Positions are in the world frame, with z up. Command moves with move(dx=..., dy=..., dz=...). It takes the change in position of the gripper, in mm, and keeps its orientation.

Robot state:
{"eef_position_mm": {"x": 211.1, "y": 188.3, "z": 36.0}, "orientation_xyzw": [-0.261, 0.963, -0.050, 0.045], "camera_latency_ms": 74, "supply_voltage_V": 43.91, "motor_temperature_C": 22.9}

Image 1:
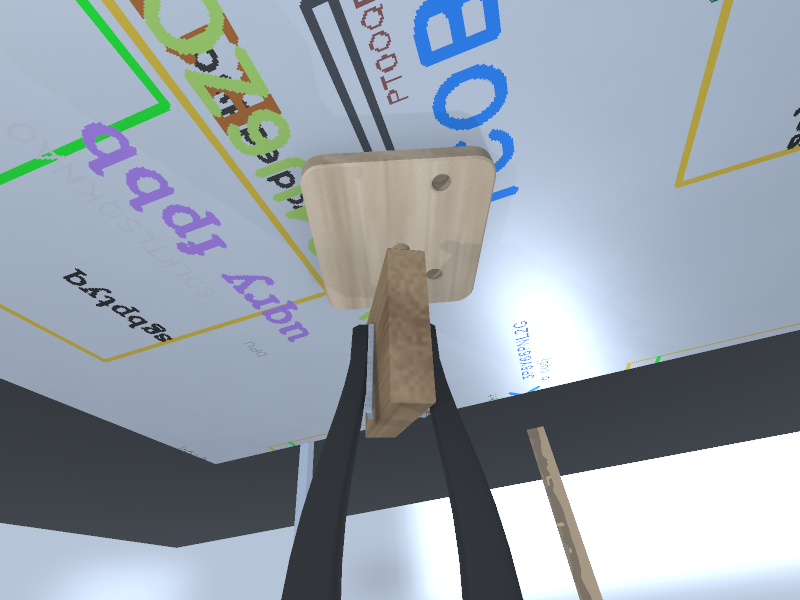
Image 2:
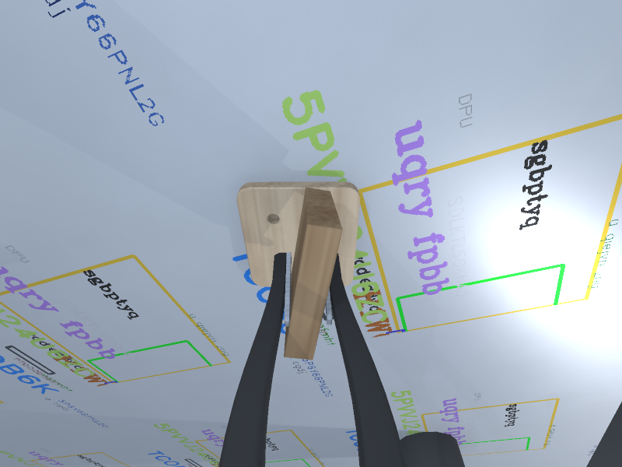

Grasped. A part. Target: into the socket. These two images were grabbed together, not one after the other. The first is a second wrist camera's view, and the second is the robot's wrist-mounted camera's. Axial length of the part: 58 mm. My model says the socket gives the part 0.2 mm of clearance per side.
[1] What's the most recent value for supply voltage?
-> 43.91 V
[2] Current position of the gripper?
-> {"x": 211.1, "y": 188.3, "z": 36.0}
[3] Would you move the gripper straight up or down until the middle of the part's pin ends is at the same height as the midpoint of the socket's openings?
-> move(dx=0.0, dy=0.0, dz=-8.4)
